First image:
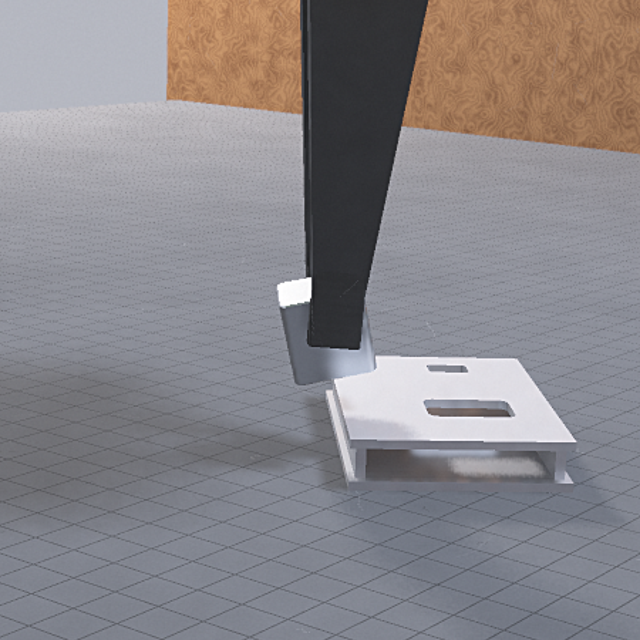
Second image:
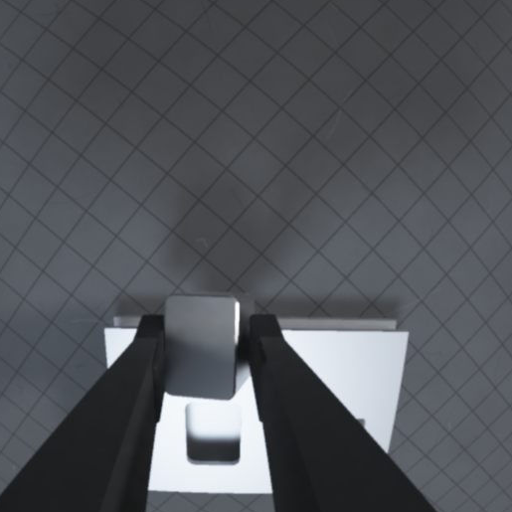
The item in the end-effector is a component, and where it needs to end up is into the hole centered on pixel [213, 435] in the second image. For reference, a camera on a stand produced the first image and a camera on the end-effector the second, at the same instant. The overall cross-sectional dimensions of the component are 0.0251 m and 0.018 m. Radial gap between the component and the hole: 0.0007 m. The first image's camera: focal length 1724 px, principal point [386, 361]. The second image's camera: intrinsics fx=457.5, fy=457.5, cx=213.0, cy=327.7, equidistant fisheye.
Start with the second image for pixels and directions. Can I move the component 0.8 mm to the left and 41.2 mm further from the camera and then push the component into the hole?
No. Tilt the component's back end 11.8 deg to the right and 12.2 deg further from the camera, pivoting on its leading end. Then make that move, and slide it straight in.
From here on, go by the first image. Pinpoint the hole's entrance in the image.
[468, 408]
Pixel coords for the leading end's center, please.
[334, 366]
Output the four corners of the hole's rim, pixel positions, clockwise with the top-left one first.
[421, 399], [506, 400], [517, 417], [429, 416]
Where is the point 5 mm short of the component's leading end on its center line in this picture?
[331, 352]
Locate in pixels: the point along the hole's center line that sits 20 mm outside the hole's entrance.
[472, 344]
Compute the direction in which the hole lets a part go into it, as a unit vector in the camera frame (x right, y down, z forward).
[-0.04, 0.97, 0.24]
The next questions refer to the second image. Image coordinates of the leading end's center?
[222, 335]
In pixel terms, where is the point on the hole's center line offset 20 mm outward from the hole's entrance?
[210, 468]
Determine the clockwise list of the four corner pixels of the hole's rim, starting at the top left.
[184, 401], [242, 402], [240, 466], [186, 464]
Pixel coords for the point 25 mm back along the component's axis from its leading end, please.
[200, 347]
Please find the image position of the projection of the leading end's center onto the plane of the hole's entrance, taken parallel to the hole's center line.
[223, 323]
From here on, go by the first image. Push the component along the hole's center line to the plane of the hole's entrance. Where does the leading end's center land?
[333, 403]
